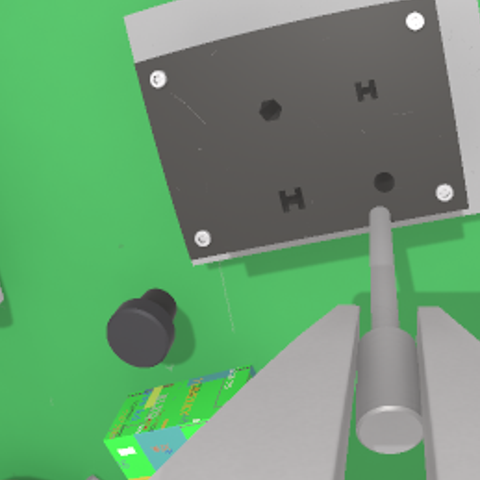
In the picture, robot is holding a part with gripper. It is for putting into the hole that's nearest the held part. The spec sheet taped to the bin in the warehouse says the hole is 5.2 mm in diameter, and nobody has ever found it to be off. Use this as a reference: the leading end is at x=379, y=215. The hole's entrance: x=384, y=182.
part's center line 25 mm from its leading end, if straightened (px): x=379, y=255
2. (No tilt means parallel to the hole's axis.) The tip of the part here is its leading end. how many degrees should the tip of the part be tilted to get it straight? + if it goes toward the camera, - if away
-7.2°
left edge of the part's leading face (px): x=369, y=216
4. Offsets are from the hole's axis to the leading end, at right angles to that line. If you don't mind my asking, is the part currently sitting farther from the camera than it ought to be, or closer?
farther
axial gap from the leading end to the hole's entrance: 5.8 mm
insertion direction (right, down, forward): [-0.03, -0.41, 0.91]
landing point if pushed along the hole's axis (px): x=379, y=208
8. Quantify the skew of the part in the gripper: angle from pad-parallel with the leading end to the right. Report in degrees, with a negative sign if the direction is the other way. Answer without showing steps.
-2.7
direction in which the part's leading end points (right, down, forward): [-0.05, -0.52, 0.85]
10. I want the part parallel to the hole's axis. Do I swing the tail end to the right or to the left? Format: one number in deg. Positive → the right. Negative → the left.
-1.3
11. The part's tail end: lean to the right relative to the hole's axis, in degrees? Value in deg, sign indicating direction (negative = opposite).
1.3
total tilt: 7.3 degrees
